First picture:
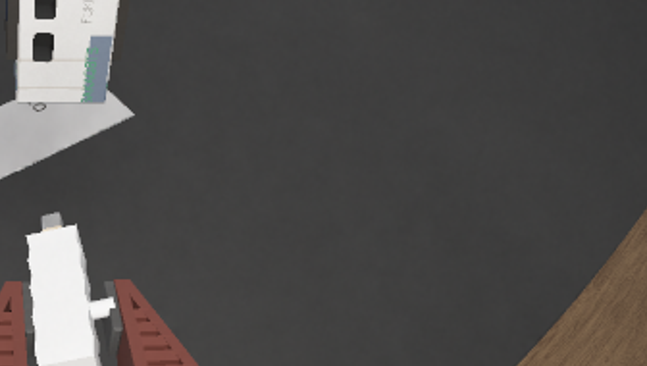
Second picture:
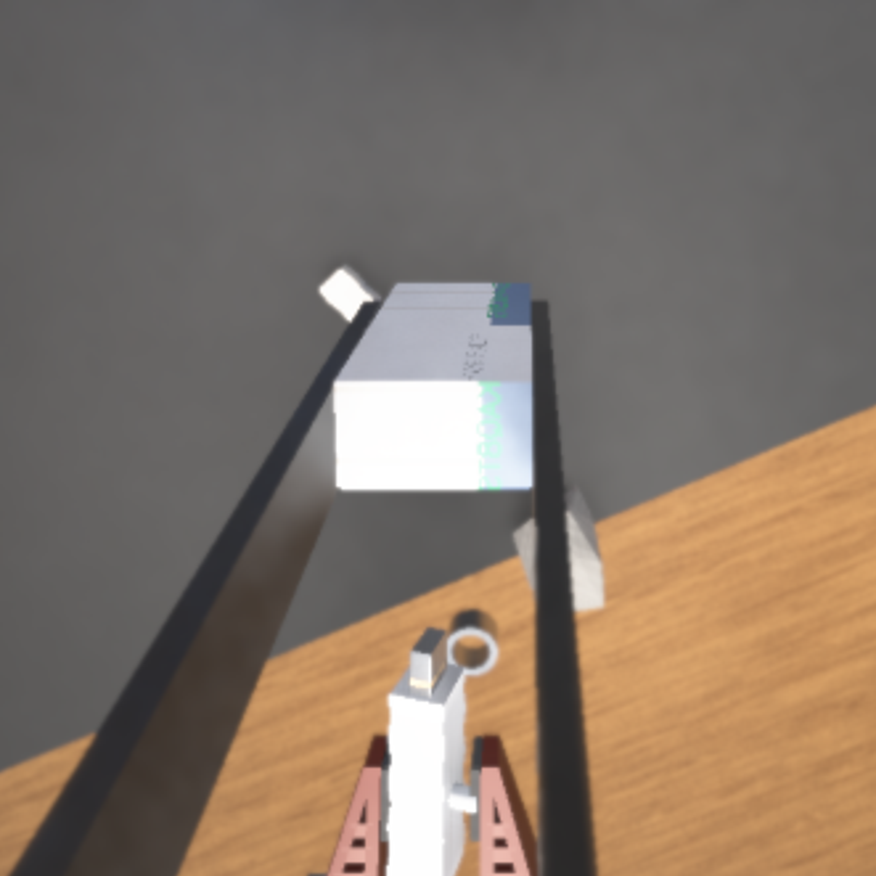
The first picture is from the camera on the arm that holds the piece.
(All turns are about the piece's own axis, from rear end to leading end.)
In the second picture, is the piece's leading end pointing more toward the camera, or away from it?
toward
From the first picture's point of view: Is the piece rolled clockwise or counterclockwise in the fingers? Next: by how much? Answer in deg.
15.7 deg counterclockwise
